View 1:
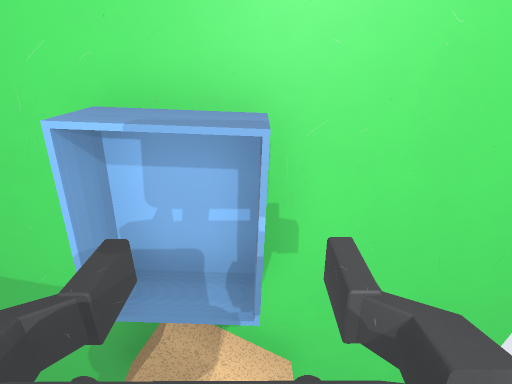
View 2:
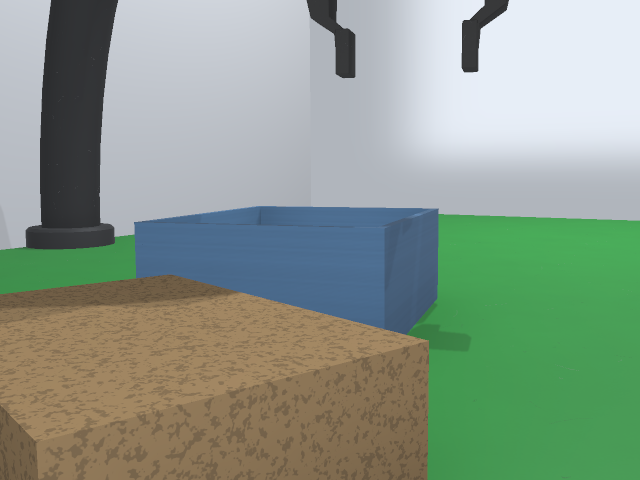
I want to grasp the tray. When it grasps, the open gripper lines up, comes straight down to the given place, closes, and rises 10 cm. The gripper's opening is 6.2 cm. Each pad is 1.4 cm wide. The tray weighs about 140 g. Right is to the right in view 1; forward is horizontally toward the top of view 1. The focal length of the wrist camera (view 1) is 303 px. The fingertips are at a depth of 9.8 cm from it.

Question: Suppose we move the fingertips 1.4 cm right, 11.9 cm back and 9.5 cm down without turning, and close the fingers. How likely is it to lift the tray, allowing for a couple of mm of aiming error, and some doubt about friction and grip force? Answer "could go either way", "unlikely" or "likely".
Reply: unlikely

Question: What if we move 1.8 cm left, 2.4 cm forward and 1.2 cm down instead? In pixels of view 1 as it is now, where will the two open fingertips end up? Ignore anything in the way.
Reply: (81, 178) and (268, 176)

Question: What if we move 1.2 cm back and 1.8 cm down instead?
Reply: (155, 258) and (312, 257)

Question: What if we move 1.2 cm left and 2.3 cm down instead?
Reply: (125, 225) and (282, 224)

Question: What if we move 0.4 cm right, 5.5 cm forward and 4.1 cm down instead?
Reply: (161, 75) and (325, 72)

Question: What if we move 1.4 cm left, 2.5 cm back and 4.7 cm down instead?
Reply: (148, 246) and (272, 245)

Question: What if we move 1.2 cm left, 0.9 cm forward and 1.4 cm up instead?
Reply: (66, 262) and (294, 260)

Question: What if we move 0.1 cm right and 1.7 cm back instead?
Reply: (143, 300) and (322, 299)
